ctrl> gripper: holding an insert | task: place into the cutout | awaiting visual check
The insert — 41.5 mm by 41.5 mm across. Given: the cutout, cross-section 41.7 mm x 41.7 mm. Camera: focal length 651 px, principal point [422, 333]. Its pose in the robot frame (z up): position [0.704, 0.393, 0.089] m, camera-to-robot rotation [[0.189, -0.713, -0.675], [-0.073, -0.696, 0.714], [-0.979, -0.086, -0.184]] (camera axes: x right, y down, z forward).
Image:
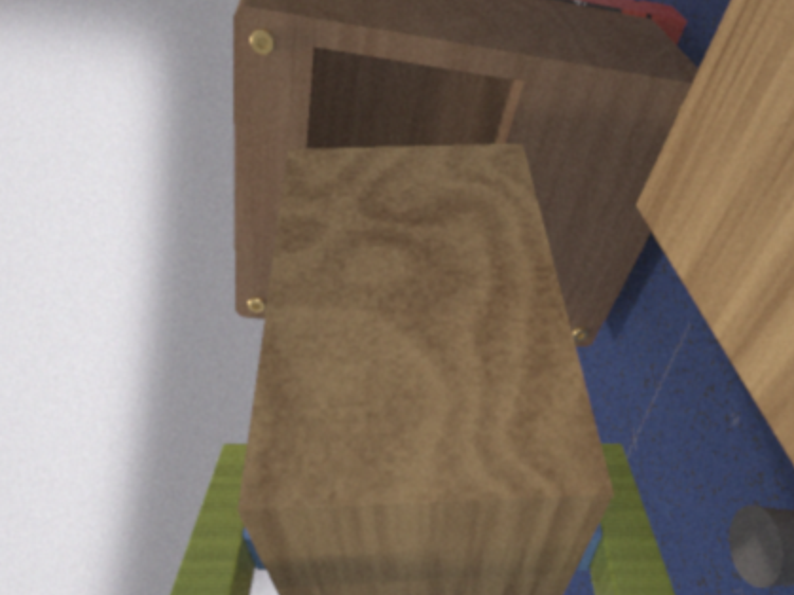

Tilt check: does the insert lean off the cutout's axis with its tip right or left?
right
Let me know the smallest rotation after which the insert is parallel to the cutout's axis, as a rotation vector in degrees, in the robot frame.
[0, 0, 6]
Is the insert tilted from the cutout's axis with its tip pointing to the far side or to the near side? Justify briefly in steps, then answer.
If it were straight, the insert would be seen about 36° from end-on
It's seen about 41° from end-on
Its back end leans 41 - 36 = 5° to the far side, so its tip points to the near side
Answer: near side
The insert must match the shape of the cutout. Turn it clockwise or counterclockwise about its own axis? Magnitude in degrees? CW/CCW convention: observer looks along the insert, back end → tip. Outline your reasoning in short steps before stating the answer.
Across its tip, its midline runs from [304, 238] to [509, 232]
Matched to the cutout, that would run from [303, 223] to [506, 247]
So it's rolled about 11° counterclockwise
Answer: 11 deg clockwise
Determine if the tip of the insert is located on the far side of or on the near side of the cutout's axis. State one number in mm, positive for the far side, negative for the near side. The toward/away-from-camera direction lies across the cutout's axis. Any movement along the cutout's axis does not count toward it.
6.0
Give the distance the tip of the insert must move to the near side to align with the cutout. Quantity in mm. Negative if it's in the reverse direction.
6.0
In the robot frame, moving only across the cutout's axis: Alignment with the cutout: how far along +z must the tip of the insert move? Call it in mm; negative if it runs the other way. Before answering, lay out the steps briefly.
Move right ≈ 0.8 mm, along [0.26, 0.00, -0.97]
Move to the far side ≈ -6.0 mm, along [-0.97, 0.00, -0.26]
z: 0.8 × -0.97 + -6.0 × -0.26 = 0.8 mm
Answer: 0.8
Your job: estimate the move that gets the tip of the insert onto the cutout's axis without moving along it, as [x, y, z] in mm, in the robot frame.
[6.0, 0.0, 0.8]
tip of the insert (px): [407, 235]
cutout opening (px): [403, 160]
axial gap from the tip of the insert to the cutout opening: 19.3 mm
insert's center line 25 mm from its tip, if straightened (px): [415, 320]
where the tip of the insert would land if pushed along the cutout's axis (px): [402, 184]
